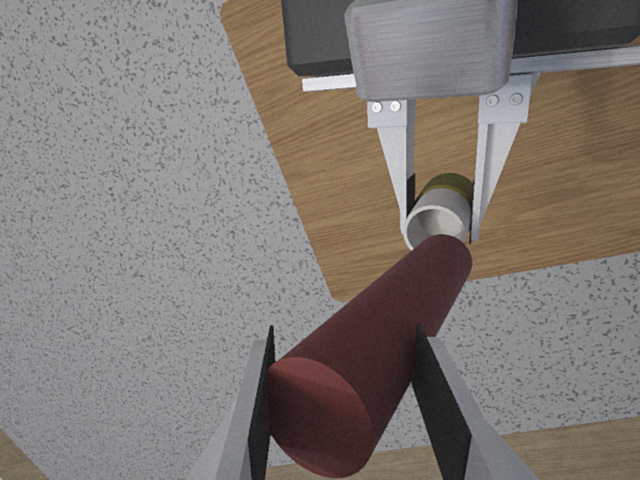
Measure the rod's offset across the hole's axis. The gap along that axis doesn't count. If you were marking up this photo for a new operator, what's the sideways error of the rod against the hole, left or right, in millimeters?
Right, 7.4 mm

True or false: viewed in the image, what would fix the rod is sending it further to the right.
False

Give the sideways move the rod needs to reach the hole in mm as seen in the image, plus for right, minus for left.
-7.4 mm

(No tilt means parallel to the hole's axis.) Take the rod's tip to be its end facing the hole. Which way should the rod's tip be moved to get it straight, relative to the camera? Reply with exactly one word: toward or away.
toward

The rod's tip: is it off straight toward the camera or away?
Away, by 10°.

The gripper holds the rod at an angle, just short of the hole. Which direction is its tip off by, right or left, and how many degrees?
Right, 7 degrees

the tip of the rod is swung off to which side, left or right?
right

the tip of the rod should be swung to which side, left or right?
left

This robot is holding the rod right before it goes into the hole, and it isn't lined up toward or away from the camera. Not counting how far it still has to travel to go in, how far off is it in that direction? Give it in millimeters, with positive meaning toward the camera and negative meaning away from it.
-1.5 mm

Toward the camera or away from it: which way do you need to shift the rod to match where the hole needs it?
Toward
